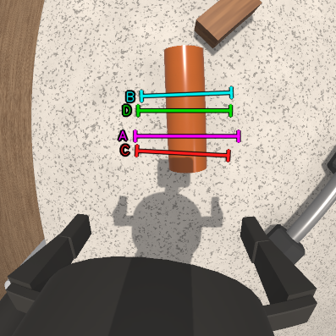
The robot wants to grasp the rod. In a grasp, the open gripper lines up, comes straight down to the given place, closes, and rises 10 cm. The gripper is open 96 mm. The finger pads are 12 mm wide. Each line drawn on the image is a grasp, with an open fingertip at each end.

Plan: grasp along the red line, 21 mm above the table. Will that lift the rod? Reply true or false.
true
